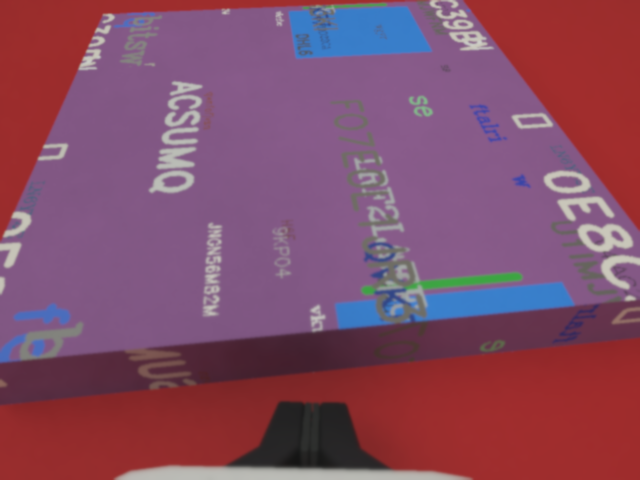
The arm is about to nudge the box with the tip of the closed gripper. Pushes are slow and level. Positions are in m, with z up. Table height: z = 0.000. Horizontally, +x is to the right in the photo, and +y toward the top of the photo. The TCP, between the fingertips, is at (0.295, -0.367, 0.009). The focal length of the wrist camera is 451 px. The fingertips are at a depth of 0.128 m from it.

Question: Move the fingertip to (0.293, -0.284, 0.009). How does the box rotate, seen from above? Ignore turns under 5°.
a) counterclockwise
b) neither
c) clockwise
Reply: b

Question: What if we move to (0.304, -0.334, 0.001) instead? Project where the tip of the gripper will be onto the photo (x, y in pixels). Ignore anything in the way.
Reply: (339, 328)
